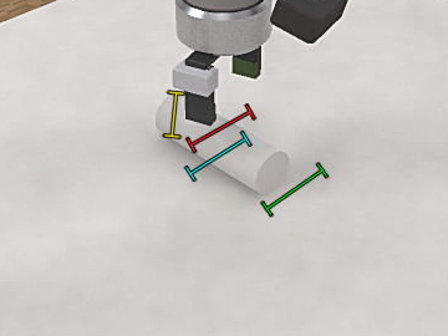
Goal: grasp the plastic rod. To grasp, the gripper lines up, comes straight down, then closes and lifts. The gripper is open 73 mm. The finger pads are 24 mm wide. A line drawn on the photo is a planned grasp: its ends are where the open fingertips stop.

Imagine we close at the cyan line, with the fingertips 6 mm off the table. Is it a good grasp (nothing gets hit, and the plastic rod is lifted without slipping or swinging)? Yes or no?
Yes
